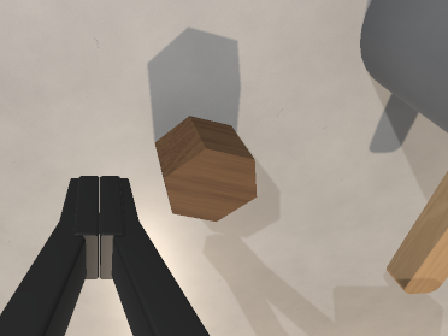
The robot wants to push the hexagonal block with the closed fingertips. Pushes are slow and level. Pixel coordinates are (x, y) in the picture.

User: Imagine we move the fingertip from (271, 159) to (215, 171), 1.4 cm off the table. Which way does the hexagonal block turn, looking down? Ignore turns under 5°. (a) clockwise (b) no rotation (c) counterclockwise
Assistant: a
